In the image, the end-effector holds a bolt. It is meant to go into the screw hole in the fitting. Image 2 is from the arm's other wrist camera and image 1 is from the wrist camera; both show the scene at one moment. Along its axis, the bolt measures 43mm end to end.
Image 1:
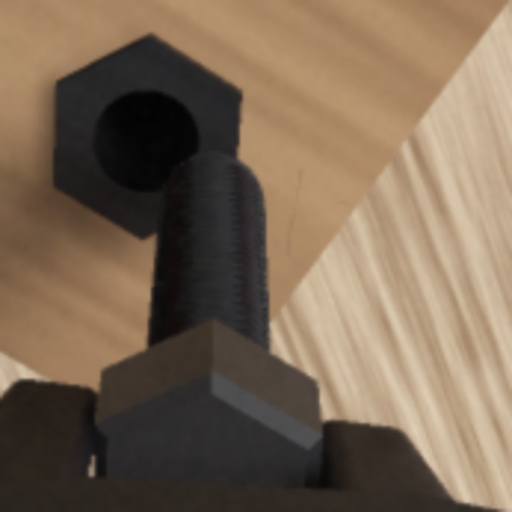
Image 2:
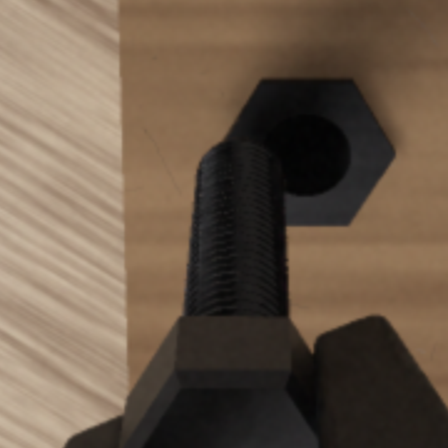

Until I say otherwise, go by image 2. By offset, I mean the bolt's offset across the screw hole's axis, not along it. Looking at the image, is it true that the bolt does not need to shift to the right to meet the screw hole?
No

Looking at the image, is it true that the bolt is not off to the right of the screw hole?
Yes
